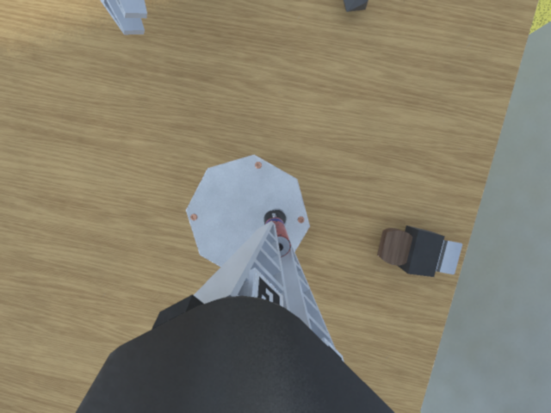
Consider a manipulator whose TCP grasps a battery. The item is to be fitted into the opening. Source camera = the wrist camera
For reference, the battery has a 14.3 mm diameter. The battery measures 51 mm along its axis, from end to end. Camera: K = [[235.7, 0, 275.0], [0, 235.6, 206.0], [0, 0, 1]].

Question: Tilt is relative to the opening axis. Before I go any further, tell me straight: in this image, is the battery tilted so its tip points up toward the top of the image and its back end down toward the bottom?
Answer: Yes

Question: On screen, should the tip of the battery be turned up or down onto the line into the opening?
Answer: down

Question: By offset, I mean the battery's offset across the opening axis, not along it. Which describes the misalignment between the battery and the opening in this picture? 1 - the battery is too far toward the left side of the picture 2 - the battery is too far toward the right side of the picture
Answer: 1

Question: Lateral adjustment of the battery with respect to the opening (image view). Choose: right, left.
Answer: Right

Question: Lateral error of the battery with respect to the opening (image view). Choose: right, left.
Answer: Left

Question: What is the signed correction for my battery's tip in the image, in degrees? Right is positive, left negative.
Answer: 8°

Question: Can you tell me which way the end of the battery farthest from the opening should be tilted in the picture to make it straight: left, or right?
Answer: Left
